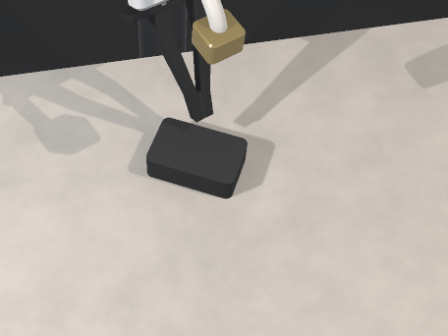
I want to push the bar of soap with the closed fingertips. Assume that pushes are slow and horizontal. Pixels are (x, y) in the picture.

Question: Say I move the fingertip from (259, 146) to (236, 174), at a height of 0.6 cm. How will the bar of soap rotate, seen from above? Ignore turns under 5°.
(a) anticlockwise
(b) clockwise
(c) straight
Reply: b
